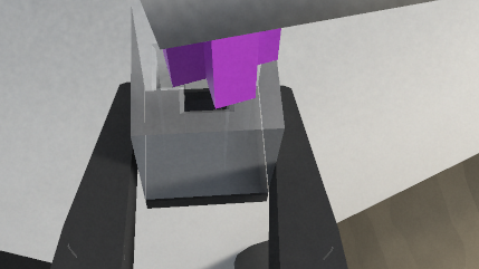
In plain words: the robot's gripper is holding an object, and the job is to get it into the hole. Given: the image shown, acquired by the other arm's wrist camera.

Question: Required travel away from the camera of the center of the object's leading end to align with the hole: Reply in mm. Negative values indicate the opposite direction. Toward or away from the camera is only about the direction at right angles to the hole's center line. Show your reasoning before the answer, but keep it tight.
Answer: Tip at [220, 59], hole at [204, 64]
Gap along the axis ≈ 16.6 mm
Pushed straight in, it lands at [217, 123]
Its miss has a component of 58.9 px towards the camera
Scale that way ≈ 7.03 px/mm
Offset = 58.9 / 7.03 = 8.4 mm
Final answer: 8.4

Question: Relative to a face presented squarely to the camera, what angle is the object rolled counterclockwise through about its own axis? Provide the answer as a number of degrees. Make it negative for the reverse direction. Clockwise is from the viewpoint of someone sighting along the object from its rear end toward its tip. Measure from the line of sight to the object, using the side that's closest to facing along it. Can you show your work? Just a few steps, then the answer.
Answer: Across its tip, its midline runs from [174, 71] to [265, 47]
Square to the camera, that would run from [173, 61] to [267, 57]
So it's rolled about 14° counterclockwise
Final answer: 14

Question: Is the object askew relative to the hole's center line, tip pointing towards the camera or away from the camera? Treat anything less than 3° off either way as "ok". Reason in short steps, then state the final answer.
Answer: If it were straight, the object would be seen about 29° from end-on
It's seen about 28° from end-on
Its rear end leans 29 - 28 = 1° towards the camera, so its tip points away from the camera
Final answer: ok

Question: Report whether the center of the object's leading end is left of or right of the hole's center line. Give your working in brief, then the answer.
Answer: Tip at [220, 59], hole at [204, 64]
Gap along the axis ≈ 16.6 mm
Pushed straight in, it lands at [217, 123]
Its miss has a component of 14.2 px right
Scale that way ≈ 7.82 px/mm
Offset = 14.2 / 7.82 = 1.8 mm
Final answer: Right

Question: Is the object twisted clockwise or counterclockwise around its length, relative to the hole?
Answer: Counterclockwise

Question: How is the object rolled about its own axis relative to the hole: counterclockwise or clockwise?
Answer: Counterclockwise
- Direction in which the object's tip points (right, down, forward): [-0.02, 0.50, 0.87]
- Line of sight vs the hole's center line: 29°
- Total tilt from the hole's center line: 2°
